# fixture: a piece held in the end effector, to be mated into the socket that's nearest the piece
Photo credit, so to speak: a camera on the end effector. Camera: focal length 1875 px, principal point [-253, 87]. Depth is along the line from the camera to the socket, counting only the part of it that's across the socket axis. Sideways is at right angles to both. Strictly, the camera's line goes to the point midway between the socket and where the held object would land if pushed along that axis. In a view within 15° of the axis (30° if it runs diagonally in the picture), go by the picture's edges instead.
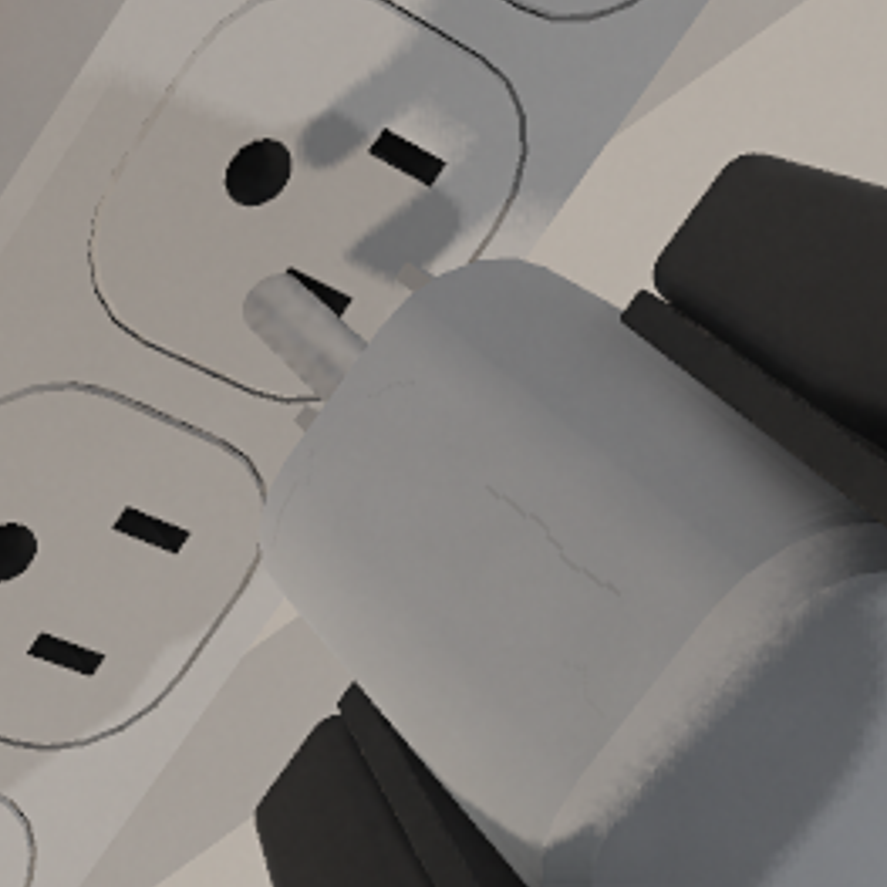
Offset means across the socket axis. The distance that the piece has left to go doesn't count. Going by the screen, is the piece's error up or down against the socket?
The error is down on the screen.
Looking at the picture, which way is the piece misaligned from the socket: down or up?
Down
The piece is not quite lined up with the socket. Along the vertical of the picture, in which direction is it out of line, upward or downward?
Downward
